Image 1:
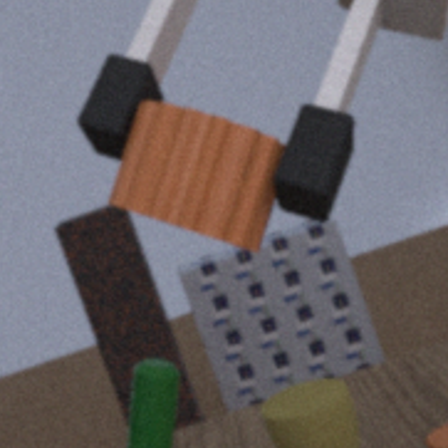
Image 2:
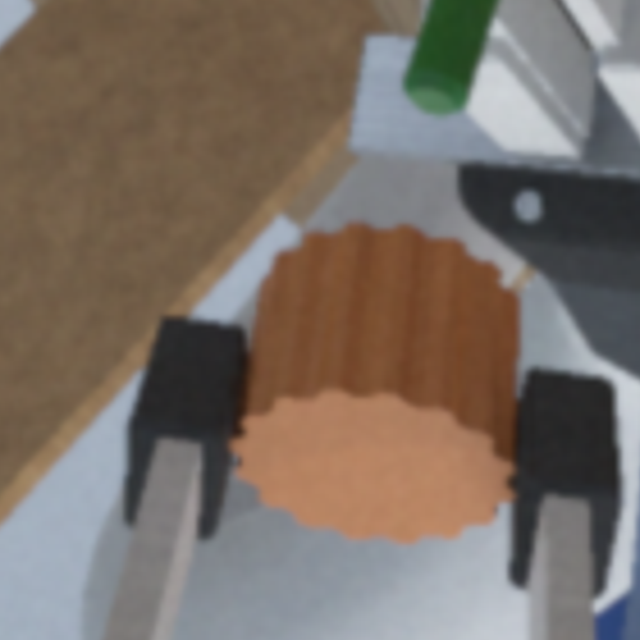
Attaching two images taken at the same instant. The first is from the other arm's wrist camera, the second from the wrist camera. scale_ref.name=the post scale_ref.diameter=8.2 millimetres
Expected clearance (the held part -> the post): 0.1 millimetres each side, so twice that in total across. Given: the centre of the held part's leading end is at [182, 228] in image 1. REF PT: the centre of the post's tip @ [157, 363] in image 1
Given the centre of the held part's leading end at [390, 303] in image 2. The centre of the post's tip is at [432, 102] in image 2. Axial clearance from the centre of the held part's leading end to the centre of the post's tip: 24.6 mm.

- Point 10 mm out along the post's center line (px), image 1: [163, 307]
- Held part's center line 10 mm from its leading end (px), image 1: [200, 173]
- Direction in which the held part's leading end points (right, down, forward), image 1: [-0.31, 0.95, -0.03]
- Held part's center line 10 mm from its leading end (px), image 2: [380, 389]
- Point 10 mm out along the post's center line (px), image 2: [408, 175]
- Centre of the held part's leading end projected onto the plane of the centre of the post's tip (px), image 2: [450, 111]
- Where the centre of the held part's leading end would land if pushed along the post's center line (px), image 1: [168, 366]
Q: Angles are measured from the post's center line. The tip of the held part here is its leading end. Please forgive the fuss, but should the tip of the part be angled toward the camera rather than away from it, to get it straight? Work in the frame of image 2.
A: Yes
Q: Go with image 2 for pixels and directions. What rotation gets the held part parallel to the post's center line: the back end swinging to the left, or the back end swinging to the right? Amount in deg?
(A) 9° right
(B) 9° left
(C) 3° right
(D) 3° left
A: B
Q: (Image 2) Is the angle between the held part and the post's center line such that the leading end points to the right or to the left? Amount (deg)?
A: 9° left
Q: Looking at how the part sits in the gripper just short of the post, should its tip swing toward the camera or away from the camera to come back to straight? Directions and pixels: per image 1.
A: Its tip should swing 5° away from the camera.
